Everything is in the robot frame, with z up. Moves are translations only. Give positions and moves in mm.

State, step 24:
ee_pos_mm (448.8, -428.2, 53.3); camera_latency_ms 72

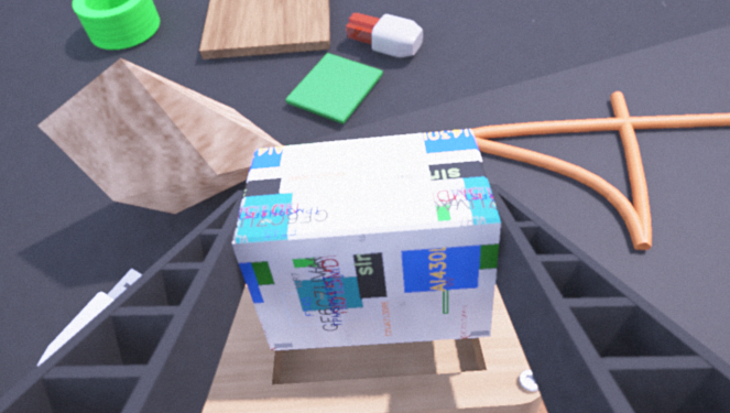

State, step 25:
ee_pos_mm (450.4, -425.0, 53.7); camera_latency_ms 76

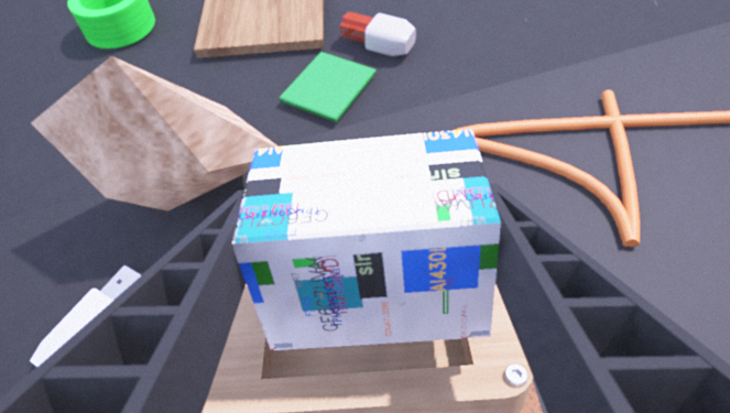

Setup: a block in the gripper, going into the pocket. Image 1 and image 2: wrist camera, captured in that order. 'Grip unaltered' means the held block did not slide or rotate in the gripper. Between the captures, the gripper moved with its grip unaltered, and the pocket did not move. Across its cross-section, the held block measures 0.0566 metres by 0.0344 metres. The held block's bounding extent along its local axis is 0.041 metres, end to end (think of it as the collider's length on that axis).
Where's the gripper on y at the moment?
-425.0
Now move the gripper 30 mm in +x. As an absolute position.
(480.4, -425.0, 53.7)
